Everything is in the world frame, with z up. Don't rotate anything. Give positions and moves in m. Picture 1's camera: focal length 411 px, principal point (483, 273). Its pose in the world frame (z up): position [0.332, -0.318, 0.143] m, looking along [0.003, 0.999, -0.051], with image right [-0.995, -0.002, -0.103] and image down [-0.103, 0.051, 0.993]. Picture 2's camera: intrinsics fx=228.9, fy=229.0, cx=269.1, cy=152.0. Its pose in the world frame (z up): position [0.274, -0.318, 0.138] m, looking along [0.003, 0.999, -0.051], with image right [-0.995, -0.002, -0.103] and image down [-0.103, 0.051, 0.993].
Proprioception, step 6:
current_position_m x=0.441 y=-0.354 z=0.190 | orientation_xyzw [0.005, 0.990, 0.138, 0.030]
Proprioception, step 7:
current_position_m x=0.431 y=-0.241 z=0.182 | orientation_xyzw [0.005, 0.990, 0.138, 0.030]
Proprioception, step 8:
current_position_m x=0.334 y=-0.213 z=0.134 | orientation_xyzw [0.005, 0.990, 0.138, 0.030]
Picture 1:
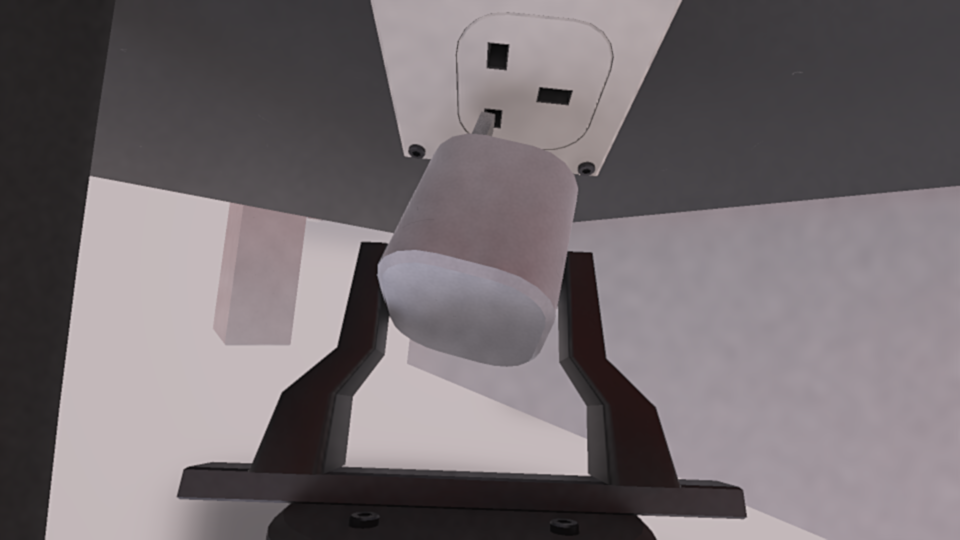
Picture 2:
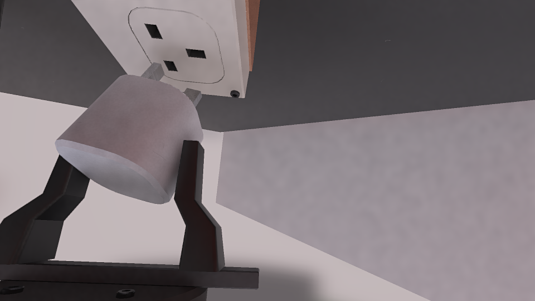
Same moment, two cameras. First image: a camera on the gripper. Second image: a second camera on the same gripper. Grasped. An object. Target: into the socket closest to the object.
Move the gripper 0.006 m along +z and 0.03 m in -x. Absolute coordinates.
x=0.304 y=-0.213 z=0.140
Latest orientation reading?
[0.005, 0.990, 0.138, 0.030]
